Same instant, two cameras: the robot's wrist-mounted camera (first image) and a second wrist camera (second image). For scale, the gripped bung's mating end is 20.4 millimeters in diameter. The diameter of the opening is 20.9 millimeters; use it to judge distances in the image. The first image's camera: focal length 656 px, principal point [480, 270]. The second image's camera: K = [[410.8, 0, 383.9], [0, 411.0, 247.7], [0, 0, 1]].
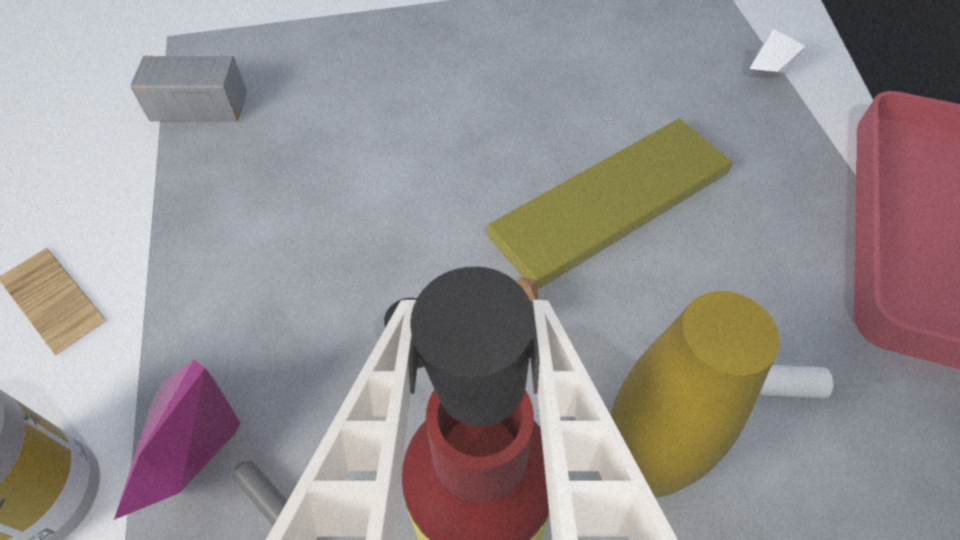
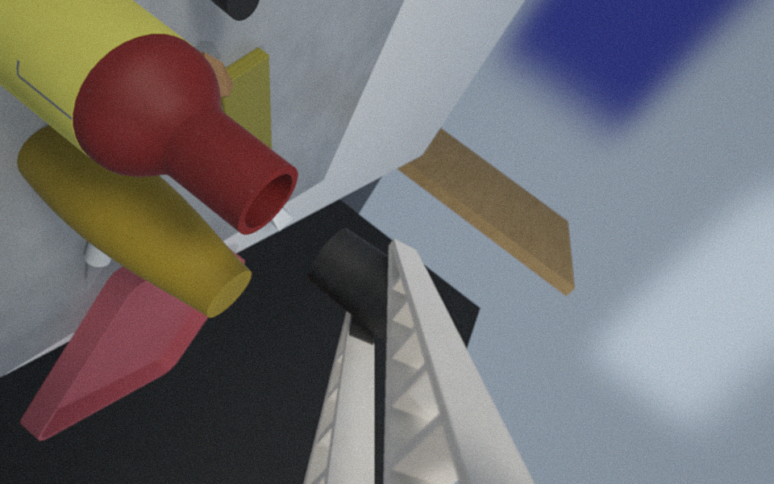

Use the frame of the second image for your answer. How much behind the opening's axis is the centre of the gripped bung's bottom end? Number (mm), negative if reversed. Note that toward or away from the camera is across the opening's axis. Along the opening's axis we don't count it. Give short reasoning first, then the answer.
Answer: The second image: leading end at [328, 254], opening at [269, 201]
The first image: leading end at [480, 381], opening at [479, 414]
Let g be the gap along the axis, d the offset away from the second image's camera, and s the offset downward in the second image
s ≈ 1.6 mm
In the second image it looks 22.8 mm out along the axis: 0.93 g + 0.36 d = 22.8
In the first image it looks 6.8 mm out along the axis: 0.36 g + 0.78 d - 0.51 s = 6.8
Solving: g = 25.2 mm, d = -1.9 mm
Final answer: -1.9
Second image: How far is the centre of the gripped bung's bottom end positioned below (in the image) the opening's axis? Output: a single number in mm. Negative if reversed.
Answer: 1.6
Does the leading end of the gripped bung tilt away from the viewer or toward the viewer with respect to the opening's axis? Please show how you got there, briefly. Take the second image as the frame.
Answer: If it were straight, the gripped bung would be seen about 80° from end-on
It's seen about 76° from end-on
Its rear end leans 80 - 76 = 4° toward the viewer, so its leading end points away from the viewer
Final answer: away
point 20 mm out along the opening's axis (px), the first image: [479, 381]
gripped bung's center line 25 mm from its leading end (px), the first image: [473, 328]
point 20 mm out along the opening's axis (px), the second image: [319, 240]
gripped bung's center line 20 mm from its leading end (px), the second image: [381, 293]
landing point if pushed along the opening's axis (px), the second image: [264, 203]
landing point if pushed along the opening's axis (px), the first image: [480, 424]
